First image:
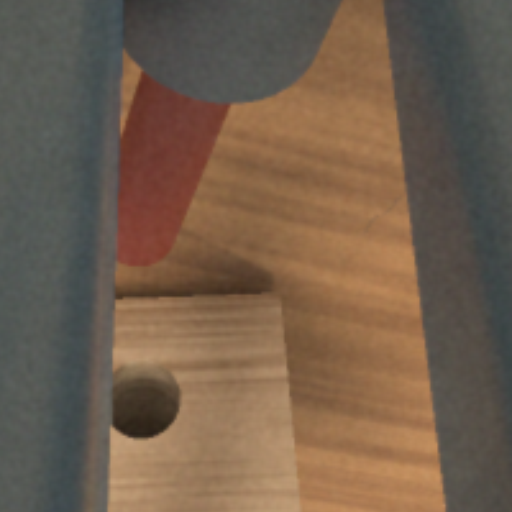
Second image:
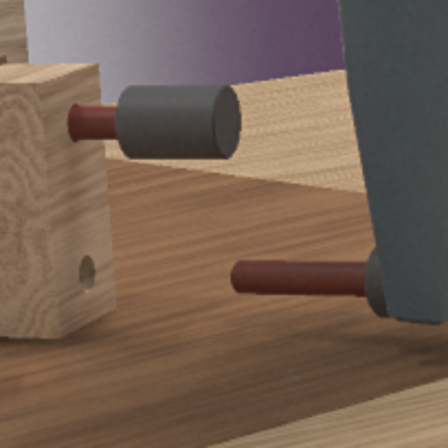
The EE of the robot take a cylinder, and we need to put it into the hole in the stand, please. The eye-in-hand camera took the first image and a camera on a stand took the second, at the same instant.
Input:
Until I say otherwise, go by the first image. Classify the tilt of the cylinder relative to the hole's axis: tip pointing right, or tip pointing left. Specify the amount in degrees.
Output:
left, 10.3 deg
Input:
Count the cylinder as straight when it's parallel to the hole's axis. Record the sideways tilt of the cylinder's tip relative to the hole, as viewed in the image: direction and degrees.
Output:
Left, 10.3°
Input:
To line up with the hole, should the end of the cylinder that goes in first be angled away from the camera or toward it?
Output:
toward
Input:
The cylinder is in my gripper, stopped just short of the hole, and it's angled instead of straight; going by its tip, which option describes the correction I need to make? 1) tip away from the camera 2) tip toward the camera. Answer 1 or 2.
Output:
2
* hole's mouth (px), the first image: (141, 398)
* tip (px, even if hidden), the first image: (135, 229)
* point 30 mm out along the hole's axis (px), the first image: (137, 280)
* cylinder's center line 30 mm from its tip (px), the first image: (191, 72)
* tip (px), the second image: (238, 277)
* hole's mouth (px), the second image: (87, 273)
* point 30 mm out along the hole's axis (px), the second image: (197, 276)
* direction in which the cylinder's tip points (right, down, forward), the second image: [-0.81, -0.04, 0.58]
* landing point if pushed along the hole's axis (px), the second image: (87, 273)
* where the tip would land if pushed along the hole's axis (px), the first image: (141, 398)
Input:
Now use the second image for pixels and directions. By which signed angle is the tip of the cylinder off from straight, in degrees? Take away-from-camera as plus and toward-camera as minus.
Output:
+10.7°
